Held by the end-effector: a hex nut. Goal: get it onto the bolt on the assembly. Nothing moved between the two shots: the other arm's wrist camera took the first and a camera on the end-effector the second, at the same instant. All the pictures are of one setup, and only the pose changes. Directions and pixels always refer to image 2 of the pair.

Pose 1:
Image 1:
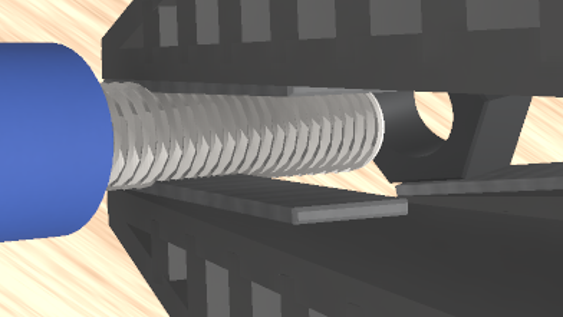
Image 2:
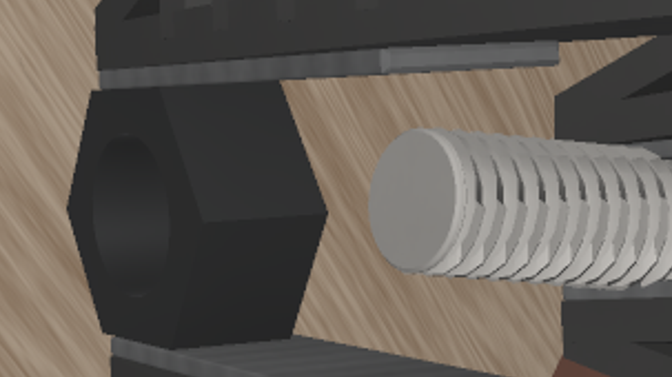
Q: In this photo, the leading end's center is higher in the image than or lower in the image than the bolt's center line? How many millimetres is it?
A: Lower, 1.3 mm
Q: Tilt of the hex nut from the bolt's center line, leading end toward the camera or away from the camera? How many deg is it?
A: Toward, 0.3°
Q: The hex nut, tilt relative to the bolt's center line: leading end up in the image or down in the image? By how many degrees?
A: Up, 7.9°

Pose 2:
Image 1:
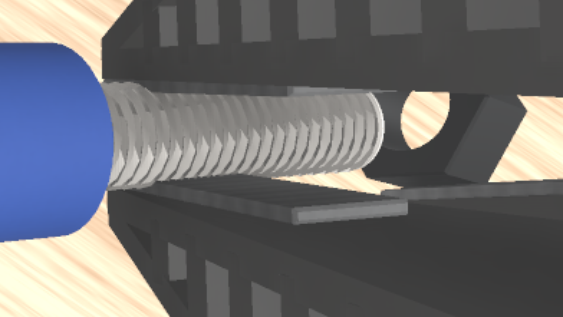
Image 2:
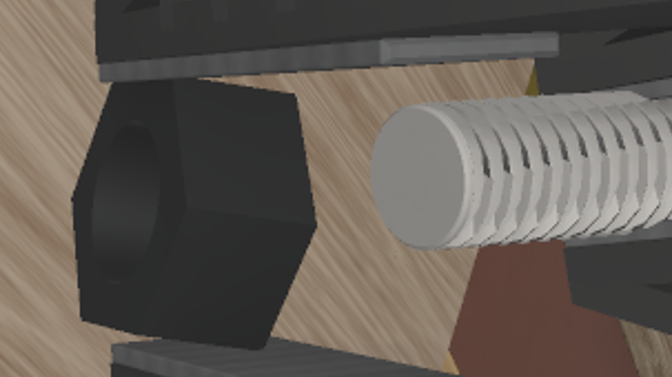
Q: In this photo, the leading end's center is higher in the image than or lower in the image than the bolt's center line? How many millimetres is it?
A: Lower, 1.9 mm
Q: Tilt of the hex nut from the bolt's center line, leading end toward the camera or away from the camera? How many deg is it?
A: Toward, 7.3°
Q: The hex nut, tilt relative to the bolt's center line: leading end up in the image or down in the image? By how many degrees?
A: Down, 11.8°

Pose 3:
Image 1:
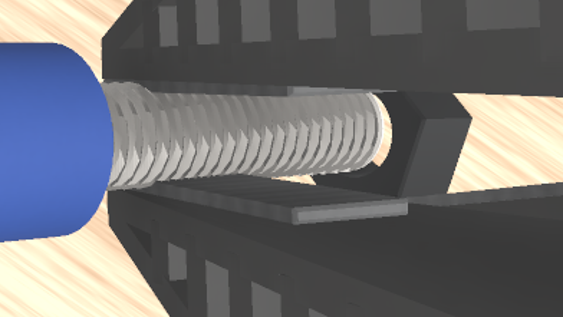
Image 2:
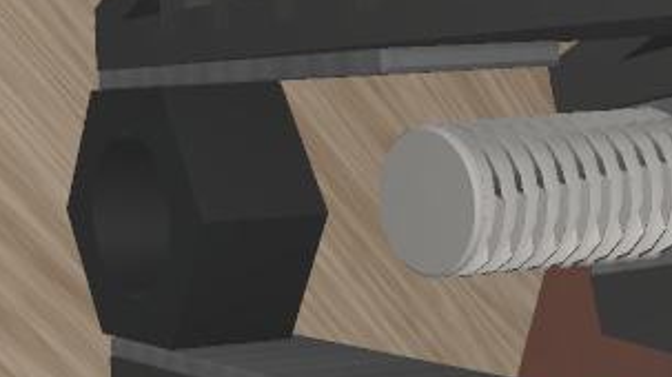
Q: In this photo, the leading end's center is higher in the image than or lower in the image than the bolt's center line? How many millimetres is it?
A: Higher, 0.6 mm
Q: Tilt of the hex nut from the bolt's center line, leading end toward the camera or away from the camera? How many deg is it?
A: Toward, 2.2°
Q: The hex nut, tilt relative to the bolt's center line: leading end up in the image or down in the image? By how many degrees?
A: Down, 0.7°

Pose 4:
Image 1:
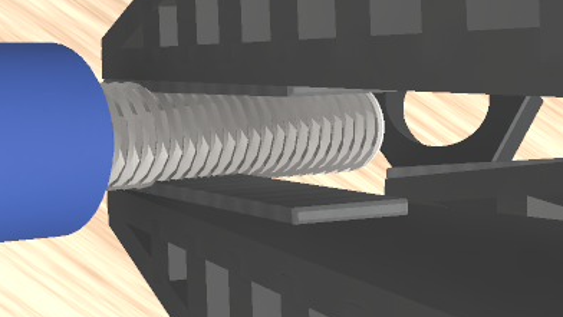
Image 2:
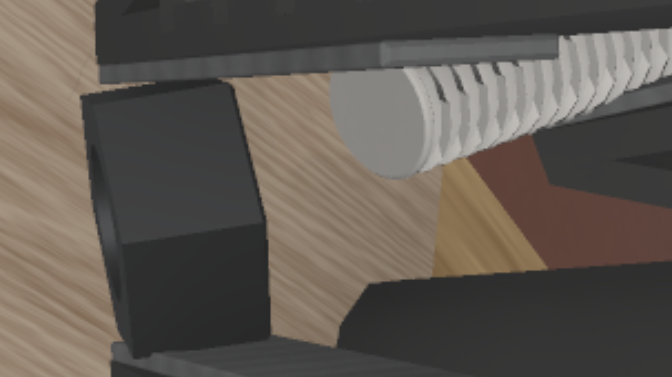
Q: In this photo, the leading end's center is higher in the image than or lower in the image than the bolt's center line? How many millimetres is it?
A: Lower, 2.6 mm
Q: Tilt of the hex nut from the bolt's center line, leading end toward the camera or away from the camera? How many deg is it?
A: Toward, 23.9°
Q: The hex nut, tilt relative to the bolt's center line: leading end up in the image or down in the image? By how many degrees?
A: Down, 10.5°

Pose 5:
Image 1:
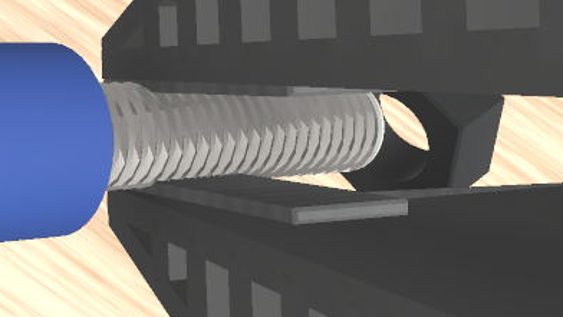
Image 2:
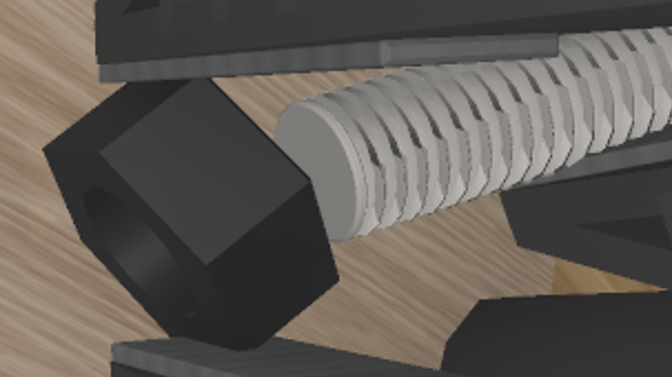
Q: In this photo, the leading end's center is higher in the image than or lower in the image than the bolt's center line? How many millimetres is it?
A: Higher, 1.5 mm
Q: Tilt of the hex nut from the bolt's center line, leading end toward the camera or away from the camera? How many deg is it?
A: Toward, 5.9°
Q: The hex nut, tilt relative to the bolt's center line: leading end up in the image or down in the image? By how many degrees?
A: Up, 20.0°

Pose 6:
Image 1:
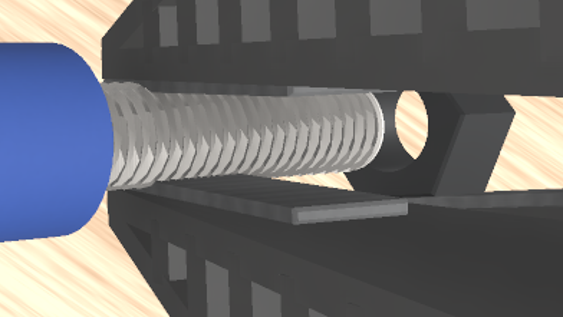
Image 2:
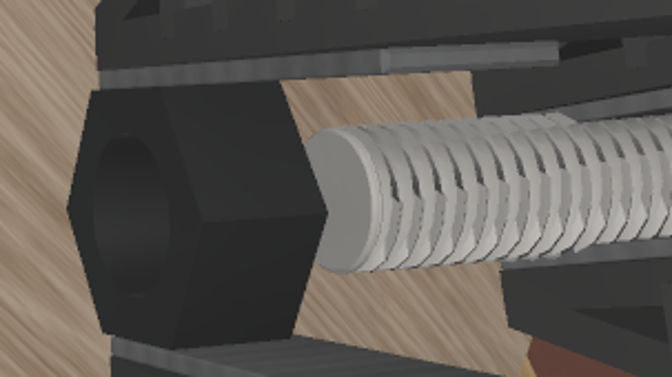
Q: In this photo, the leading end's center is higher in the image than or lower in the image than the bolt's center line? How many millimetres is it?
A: 0.0 mm
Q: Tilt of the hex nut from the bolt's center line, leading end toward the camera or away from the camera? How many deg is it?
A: 0.0°
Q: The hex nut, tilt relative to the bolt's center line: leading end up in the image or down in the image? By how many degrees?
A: 0.0°
